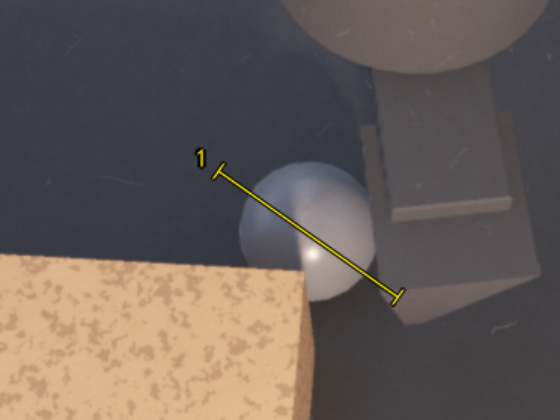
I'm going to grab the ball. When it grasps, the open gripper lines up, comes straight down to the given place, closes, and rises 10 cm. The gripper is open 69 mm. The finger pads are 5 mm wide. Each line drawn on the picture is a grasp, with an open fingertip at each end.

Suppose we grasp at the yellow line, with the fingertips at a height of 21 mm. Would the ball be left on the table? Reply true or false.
false
